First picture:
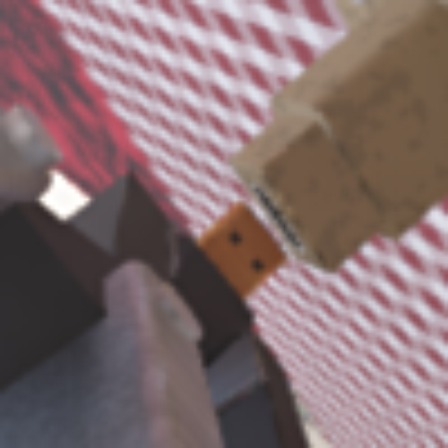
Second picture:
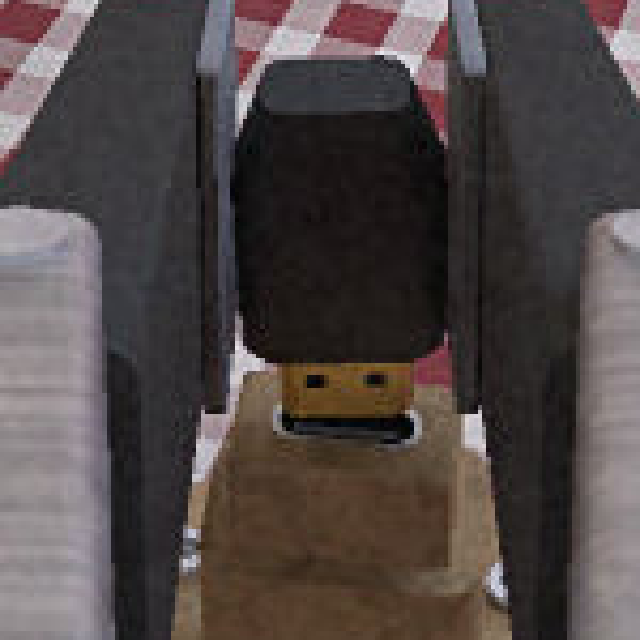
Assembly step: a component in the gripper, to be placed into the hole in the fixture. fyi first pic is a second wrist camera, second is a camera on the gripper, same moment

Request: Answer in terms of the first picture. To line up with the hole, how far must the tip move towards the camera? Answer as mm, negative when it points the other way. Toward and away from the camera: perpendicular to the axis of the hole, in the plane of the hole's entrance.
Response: -0.1
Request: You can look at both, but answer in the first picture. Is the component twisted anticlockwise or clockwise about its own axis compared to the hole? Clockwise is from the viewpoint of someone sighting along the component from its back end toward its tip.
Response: Anticlockwise
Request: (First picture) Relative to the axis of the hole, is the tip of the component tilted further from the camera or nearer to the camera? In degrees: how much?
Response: 0°
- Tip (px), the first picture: (265, 229)
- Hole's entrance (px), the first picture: (278, 218)
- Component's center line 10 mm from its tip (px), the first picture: (194, 294)
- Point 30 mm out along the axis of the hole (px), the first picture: (56, 410)
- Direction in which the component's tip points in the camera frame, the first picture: [0.74, -0.67, 0.13]
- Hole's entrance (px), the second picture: (346, 423)
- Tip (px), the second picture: (347, 404)
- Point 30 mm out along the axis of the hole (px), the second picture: (347, 40)
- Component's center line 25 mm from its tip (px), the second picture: (335, 87)
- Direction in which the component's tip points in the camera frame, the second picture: [0.03, 0.80, 0.60]
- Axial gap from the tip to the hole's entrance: 1.8 mm
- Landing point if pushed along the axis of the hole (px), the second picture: (347, 424)
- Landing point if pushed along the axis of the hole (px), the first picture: (278, 217)
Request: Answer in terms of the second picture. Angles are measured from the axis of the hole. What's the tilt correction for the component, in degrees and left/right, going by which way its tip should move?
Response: 2° left
